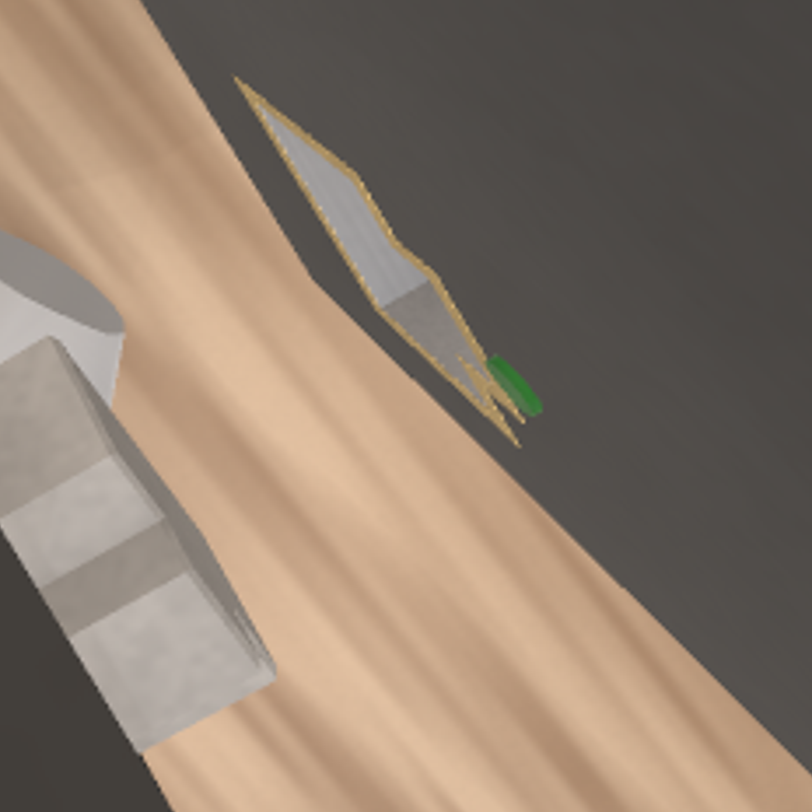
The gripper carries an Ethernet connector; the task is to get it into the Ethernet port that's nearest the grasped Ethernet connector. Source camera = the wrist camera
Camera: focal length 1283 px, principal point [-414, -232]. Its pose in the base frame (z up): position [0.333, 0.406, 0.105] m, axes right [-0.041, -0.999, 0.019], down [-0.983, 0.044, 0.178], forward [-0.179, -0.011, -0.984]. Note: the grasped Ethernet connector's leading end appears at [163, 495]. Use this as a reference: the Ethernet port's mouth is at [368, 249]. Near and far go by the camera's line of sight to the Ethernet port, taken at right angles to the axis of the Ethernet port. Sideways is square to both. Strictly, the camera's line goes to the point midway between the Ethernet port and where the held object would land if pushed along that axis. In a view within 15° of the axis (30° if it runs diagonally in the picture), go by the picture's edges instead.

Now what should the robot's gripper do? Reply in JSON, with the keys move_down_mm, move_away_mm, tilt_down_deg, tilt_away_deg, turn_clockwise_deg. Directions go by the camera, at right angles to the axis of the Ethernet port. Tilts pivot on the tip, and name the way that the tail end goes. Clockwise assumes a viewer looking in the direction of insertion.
{"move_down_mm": -3.6, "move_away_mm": 4.2, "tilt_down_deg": 0, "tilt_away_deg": -4, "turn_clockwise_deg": 0}

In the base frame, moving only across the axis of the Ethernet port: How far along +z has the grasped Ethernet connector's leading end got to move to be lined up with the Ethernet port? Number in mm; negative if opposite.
-6

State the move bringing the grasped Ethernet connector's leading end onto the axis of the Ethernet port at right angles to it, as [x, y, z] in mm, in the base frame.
[-0.2, -0.1, -5.6]

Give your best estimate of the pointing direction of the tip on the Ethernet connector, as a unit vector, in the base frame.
[0.56, -0.83, 0.05]

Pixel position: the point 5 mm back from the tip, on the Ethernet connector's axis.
[51, 559]

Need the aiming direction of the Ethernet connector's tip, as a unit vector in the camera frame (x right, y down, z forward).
[0.81, -0.57, -0.14]

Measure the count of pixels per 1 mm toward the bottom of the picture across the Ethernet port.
28.6

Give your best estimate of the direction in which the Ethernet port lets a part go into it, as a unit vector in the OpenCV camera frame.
[0.83, -0.55, -0.08]

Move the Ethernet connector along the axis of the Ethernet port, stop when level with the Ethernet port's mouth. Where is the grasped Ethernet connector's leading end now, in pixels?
[457, 326]
